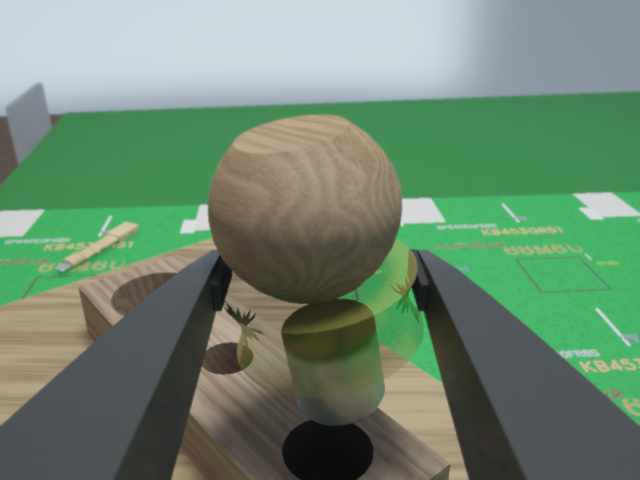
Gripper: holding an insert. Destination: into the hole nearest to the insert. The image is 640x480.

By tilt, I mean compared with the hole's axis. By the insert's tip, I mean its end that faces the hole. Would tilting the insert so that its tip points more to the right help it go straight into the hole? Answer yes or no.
no
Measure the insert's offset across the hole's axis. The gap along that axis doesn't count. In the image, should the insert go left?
Yes
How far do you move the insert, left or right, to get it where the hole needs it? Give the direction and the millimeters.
4 mm left
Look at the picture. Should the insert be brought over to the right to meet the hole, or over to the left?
left
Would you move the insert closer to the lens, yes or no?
Yes
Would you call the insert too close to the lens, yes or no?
No
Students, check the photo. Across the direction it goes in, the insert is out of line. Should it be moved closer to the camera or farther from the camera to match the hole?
Closer
